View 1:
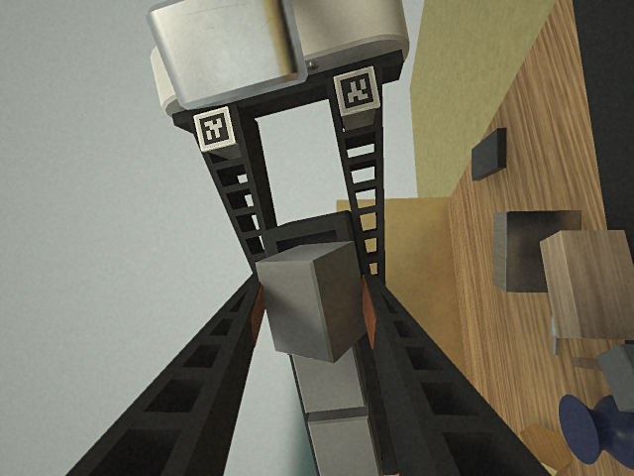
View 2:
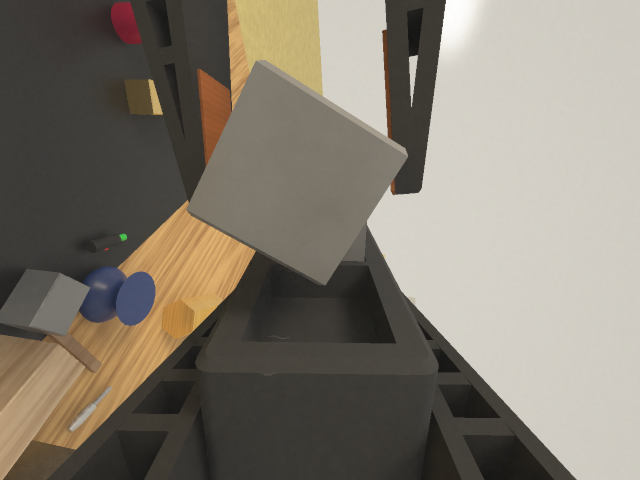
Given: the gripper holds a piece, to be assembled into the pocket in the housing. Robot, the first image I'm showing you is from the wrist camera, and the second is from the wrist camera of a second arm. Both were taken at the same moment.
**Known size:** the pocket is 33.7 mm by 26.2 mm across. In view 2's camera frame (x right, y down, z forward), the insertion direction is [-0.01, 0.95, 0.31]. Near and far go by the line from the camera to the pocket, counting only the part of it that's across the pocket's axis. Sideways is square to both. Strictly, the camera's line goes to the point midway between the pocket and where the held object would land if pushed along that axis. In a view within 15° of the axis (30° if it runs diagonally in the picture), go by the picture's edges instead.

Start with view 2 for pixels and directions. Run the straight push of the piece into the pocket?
Not yet. Tilt the piece's tail end 29 degrees left, pivoting on its leading end. Move the piece 9.9 mm right and 2.9 mm closer to the camera. Then guide it straight in.
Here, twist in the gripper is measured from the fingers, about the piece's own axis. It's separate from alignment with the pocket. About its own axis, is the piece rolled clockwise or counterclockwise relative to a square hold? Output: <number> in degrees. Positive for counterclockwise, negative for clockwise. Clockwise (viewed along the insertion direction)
15
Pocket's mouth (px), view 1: (313, 273)
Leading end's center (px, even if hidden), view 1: (334, 283)
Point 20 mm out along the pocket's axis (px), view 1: (305, 287)
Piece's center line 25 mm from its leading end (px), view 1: (292, 310)
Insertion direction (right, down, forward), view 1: [0.13, -0.13, 0.98]
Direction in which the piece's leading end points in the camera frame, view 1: [0.59, -0.23, 0.78]
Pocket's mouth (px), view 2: (319, 294)
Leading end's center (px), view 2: (271, 227)
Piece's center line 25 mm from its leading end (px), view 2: (333, 118)
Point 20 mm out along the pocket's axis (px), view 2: (320, 204)
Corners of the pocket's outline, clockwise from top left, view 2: (270, 264), (368, 265), (396, 343), (240, 341)
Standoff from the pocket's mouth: 14.4 mm
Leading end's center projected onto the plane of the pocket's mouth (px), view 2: (274, 289)
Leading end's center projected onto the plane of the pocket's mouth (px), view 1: (337, 274)
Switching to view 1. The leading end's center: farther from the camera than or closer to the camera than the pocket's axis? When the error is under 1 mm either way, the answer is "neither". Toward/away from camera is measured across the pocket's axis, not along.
Closer
